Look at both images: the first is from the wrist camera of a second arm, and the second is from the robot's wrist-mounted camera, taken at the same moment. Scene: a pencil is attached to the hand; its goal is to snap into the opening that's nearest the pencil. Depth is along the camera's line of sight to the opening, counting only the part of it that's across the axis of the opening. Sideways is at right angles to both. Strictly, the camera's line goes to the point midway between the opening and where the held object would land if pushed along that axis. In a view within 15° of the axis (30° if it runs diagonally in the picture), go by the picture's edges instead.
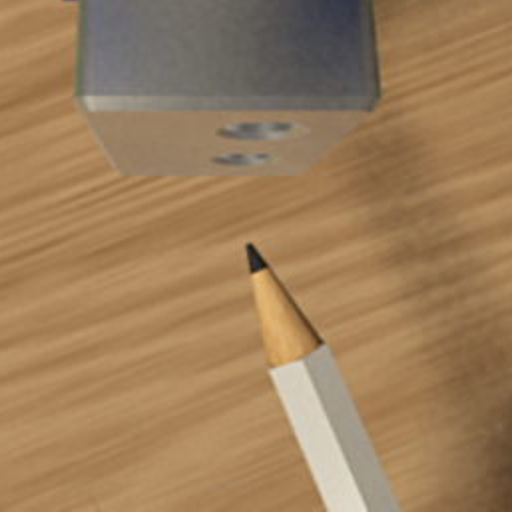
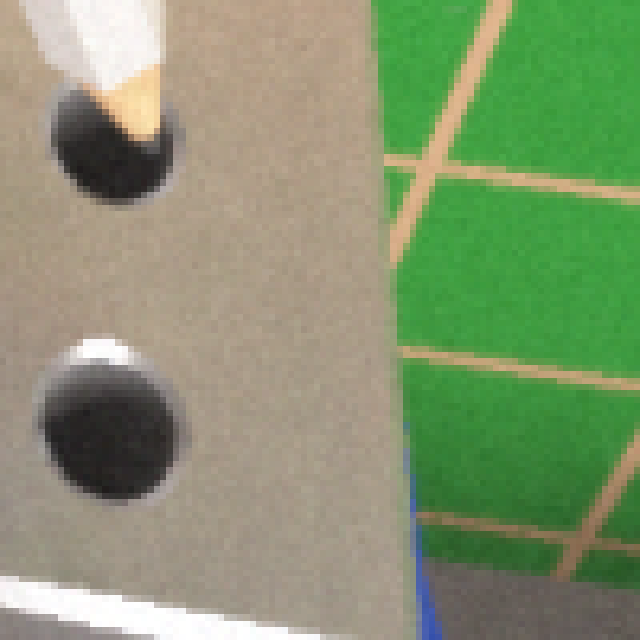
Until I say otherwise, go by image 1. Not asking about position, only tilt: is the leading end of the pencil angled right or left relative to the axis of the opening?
left
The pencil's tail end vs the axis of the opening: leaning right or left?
right
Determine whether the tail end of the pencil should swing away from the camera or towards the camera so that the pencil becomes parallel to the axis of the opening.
towards
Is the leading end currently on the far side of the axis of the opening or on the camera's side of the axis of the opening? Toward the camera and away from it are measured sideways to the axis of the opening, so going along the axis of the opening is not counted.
camera's side
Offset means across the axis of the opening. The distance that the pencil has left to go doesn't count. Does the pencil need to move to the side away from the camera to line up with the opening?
Yes
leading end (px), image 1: (248, 243)
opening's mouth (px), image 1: (246, 160)
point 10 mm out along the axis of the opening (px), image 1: (248, 228)
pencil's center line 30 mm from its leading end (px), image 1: (346, 471)
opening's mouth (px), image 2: (114, 135)
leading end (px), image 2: (152, 148)
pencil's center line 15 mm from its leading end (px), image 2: (105, 32)
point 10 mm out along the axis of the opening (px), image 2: (137, 76)
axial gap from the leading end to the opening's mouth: 12 mm
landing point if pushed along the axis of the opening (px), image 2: (122, 220)
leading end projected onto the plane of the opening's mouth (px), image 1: (245, 152)
